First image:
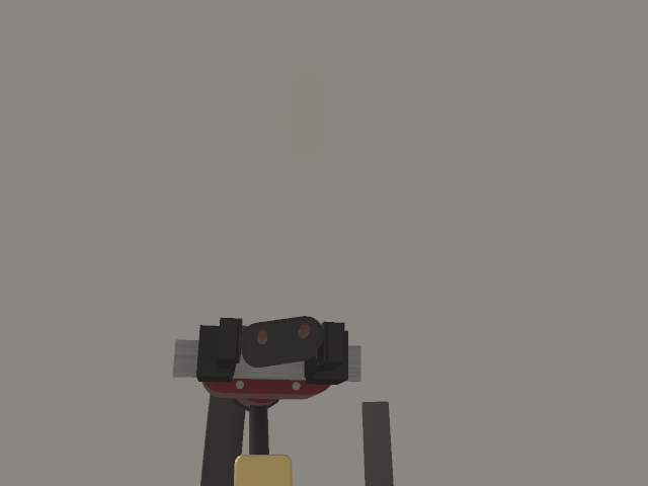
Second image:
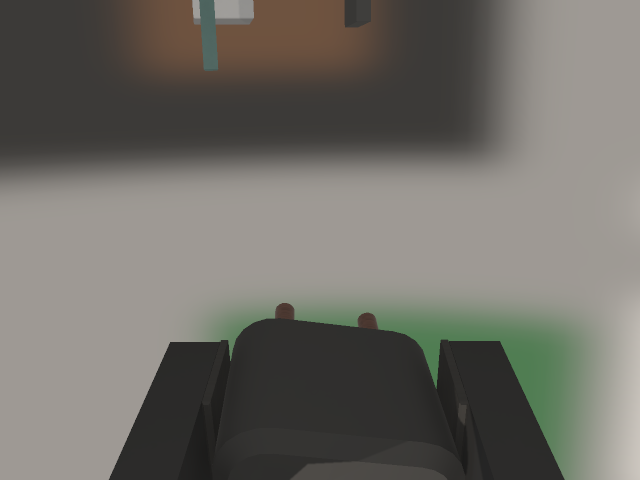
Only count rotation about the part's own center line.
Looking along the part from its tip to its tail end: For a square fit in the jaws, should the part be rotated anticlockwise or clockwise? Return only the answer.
Clockwise
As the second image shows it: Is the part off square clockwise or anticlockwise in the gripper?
Clockwise
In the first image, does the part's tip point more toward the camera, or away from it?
Toward
